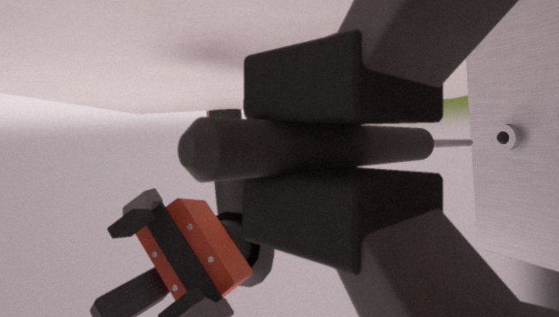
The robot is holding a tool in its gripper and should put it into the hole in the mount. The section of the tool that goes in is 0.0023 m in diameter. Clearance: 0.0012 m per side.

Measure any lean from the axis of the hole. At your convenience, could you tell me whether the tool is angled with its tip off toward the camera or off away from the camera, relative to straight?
Away

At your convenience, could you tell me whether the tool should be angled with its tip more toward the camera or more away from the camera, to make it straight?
Toward

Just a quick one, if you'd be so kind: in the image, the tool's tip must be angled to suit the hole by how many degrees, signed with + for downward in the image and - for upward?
-2°

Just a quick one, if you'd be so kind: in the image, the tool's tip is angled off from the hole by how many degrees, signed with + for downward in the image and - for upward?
+2°

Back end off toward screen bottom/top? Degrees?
Toward screen top, 2°

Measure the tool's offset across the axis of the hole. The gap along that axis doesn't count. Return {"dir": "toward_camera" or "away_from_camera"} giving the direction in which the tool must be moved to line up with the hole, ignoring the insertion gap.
{"dir": "away_from_camera"}

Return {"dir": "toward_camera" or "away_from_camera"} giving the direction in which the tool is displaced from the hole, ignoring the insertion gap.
{"dir": "toward_camera"}

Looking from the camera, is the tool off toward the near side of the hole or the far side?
Near side
